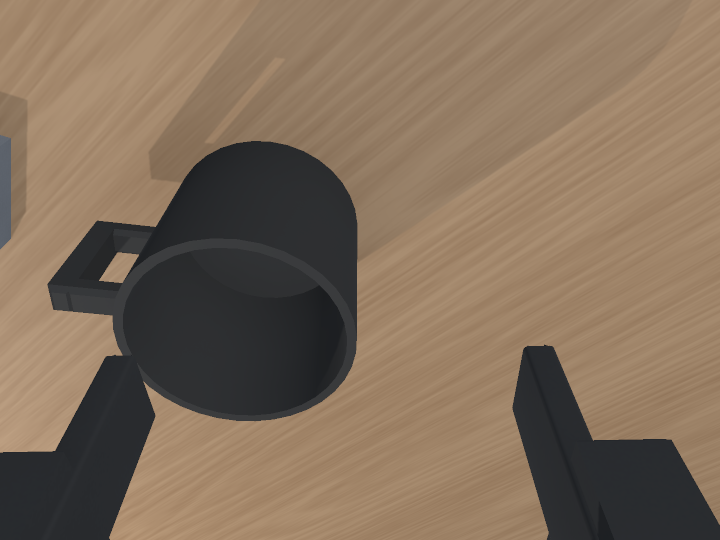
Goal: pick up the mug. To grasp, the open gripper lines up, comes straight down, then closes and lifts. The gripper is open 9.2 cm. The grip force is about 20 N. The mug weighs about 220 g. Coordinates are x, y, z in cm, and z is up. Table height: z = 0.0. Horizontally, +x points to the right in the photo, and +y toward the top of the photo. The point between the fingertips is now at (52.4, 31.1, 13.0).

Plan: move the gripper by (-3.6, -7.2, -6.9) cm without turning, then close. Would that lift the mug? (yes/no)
no

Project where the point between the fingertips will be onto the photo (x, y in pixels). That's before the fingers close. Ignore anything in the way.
(259, 379)

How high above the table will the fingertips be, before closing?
6.1 cm
